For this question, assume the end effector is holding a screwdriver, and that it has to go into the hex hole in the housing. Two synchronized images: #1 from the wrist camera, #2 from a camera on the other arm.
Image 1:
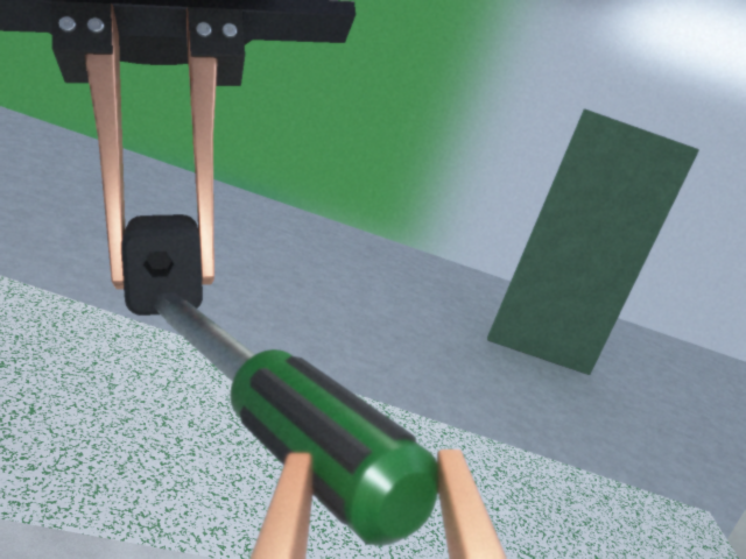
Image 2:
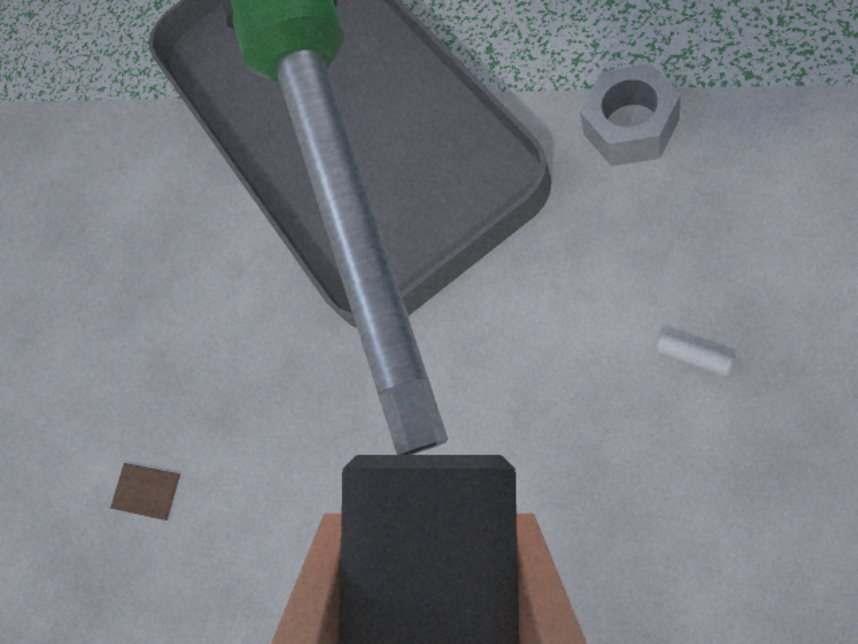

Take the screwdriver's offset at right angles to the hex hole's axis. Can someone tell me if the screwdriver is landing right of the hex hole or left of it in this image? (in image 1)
It's landing right of it.
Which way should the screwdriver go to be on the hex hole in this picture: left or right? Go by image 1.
left
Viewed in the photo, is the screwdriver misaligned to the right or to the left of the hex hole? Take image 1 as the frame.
Right
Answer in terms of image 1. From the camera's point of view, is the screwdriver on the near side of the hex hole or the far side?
The far side.
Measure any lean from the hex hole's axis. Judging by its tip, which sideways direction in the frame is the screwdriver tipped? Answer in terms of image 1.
Left
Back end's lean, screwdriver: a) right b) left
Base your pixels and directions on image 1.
a
